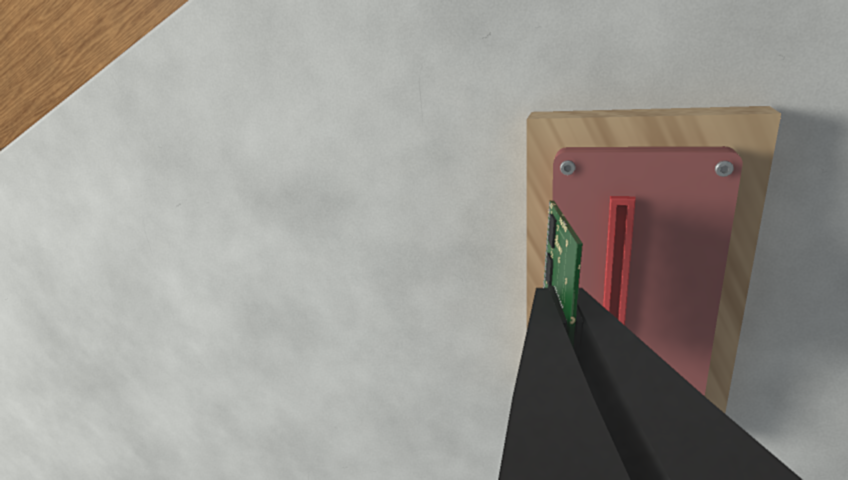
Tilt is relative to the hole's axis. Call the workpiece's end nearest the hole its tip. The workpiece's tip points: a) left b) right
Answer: a

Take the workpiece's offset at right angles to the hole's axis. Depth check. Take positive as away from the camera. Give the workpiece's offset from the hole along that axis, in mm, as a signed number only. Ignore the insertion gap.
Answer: -6.0

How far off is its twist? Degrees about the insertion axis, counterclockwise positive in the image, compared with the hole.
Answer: -3.1

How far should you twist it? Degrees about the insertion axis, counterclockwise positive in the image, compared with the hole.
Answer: +3.1

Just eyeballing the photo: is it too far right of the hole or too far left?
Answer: It's too far left.

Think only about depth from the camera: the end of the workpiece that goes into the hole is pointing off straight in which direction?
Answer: Away from the camera

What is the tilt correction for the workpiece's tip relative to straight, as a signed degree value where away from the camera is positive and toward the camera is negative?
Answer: -7.1°
